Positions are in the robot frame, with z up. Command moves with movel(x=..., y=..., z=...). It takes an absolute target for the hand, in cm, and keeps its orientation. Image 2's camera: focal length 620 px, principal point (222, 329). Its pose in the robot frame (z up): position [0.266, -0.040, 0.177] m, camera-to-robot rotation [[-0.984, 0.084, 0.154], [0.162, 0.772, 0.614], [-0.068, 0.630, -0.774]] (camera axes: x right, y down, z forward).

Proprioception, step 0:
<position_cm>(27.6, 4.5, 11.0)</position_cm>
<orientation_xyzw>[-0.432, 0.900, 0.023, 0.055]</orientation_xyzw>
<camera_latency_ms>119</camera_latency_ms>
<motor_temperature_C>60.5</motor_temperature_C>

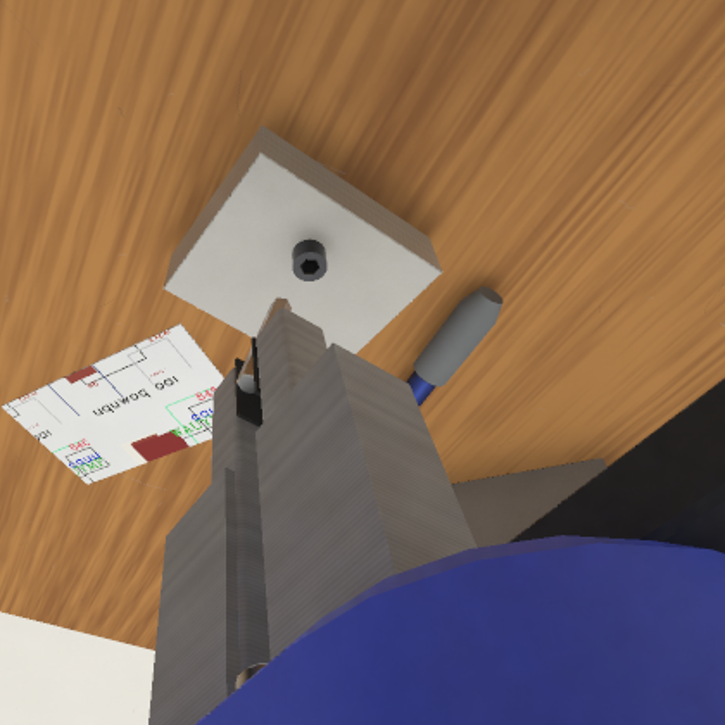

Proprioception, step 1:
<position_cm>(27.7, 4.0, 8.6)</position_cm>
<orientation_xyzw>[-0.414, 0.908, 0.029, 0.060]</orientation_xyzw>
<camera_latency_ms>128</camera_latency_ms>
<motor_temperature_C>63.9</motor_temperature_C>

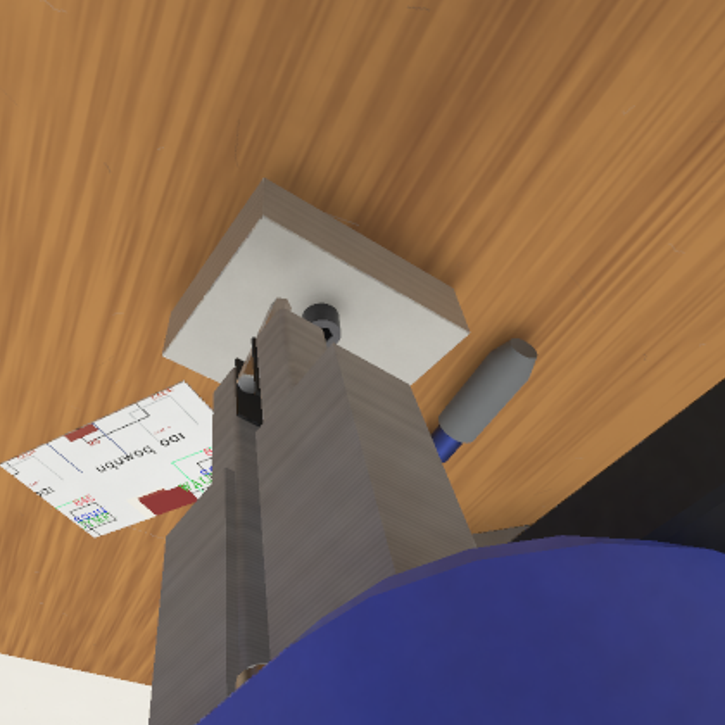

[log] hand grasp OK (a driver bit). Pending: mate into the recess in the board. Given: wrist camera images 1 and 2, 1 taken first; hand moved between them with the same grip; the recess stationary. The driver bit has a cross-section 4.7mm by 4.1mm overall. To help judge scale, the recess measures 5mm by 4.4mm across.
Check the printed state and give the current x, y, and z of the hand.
(27.7, 4.0, 8.6)

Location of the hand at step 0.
(27.6, 4.5, 11.0)
